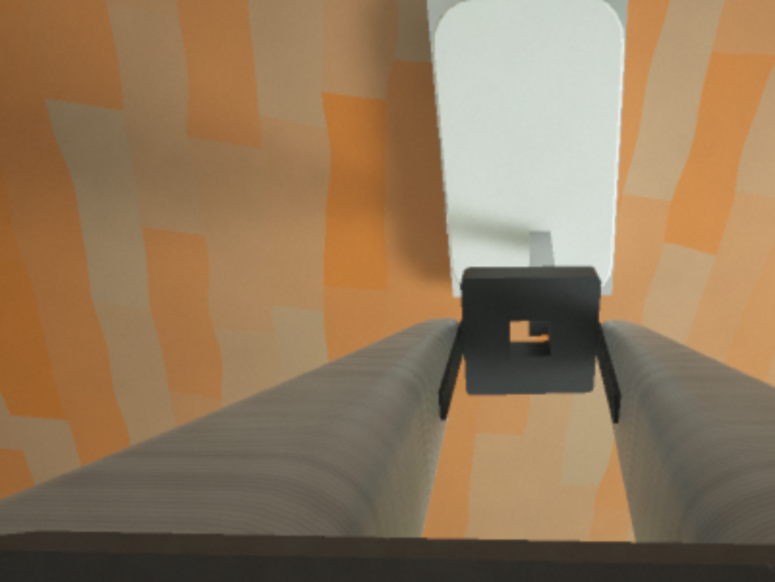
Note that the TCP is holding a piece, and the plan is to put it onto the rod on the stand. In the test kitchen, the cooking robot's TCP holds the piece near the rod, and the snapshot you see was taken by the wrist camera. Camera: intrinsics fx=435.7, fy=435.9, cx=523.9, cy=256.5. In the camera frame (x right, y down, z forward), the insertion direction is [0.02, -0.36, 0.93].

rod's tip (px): [544, 322]
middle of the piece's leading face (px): [529, 324]
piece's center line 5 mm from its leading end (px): [530, 338]
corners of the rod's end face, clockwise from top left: [528, 308], [560, 307], [560, 335], [528, 336]
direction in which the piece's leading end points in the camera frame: [-0.04, -0.36, 0.93]
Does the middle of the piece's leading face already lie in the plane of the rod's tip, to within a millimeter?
yes
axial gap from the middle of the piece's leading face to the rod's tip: 1 mm
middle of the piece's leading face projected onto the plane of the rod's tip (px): [529, 322]
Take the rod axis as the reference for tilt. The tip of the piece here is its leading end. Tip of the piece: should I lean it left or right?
Right.
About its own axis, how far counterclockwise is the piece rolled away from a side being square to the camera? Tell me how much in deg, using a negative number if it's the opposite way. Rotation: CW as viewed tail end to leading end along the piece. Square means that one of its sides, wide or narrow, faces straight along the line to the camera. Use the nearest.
-6
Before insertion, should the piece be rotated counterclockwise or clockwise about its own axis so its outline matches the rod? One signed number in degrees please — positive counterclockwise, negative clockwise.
2
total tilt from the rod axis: 3°
